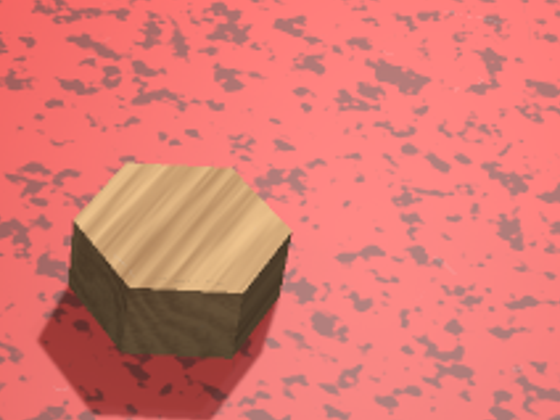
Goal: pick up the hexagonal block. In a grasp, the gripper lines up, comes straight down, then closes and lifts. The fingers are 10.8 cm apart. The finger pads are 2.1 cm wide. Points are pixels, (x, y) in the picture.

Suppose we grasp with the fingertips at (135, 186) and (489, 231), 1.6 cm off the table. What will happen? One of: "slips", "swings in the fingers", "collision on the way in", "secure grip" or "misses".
collision on the way in
